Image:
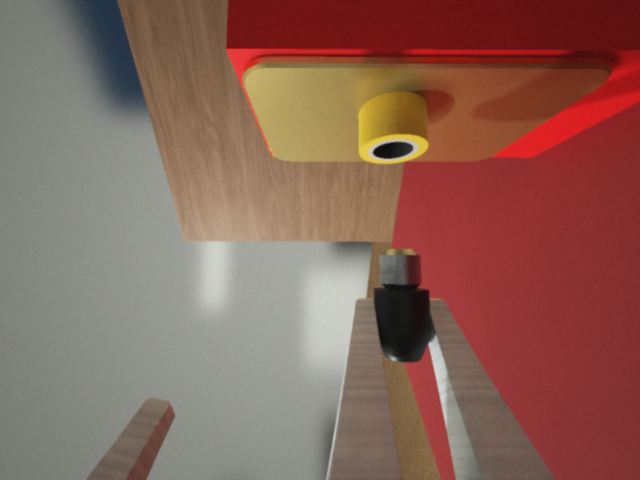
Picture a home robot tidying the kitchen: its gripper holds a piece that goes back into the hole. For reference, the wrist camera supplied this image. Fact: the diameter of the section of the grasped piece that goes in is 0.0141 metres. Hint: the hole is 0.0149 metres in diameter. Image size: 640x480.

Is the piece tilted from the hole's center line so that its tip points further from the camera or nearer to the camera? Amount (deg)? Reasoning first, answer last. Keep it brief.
Tip at (399, 249)
30 mm back along its center line: (402, 335)
If it were straight, that would be at (402, 335)
The difference has a component of 0.0 px further from the camera
At about 0.7 px/mm, that's 0.0 / 0.7 = 0.0 mm
Its rear end leans asin(0.0 / 30) = 0° that way
Answer: 0°
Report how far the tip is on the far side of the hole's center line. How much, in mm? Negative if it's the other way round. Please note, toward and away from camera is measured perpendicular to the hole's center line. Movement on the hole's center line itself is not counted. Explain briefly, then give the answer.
Tip at (399, 249), hole at (392, 150)
Gap along the axis ≈ 37.1 mm
Pushed straight in, it lands at (396, 150)
Its miss has a component of 0.6 px further from the camera
Scale that way ≈ 1.12 px/mm
Offset = 0.6 / 1.12 = 0.5 mm
Answer: +0.5
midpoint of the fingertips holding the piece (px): (397, 302)
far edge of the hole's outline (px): (393, 158)
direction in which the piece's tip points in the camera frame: [0.00, -0.99, 0.10]
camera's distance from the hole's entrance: 10.9 cm
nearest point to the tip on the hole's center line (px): (395, 249)
